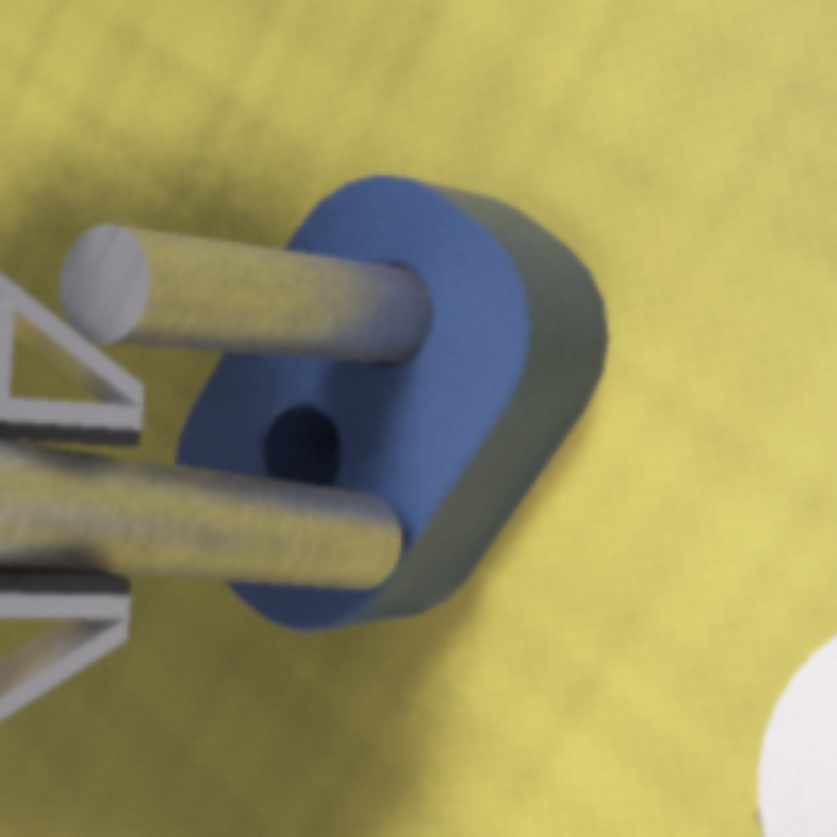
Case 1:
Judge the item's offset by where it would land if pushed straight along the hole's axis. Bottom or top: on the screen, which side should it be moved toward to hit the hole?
top

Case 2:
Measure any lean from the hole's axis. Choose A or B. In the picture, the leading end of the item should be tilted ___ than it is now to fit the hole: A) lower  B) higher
B

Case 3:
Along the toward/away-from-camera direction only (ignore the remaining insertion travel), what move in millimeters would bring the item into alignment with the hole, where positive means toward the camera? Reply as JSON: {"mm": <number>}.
{"mm": -8}
